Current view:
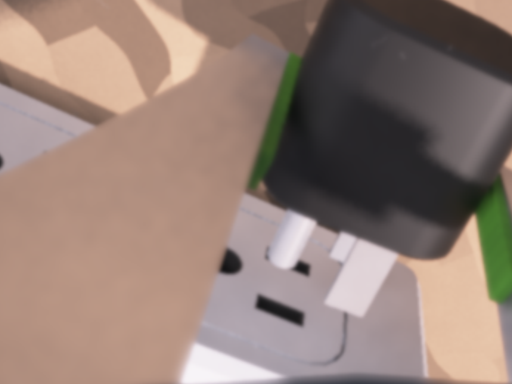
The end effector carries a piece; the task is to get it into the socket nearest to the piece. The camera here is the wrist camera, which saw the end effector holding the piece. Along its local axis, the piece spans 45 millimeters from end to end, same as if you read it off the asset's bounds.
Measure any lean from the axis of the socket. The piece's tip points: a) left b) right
b
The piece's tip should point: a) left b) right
a
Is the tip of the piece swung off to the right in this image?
Yes.
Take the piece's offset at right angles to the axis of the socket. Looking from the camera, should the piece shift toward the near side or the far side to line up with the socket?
Far side
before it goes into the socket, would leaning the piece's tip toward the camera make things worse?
yes
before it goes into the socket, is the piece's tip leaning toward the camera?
yes
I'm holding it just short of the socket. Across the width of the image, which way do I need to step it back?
To the left.
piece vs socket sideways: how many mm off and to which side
8 mm, right
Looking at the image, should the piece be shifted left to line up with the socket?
Yes
